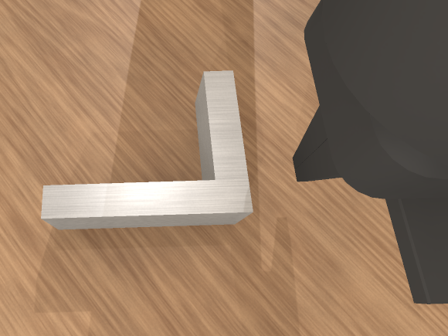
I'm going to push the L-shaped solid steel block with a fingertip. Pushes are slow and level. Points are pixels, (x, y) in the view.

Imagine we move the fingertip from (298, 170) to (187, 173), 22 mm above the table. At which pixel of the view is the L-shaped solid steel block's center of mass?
(174, 178)

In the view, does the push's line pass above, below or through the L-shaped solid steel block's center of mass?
Through it

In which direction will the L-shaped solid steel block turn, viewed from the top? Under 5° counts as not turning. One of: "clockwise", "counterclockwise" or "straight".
straight
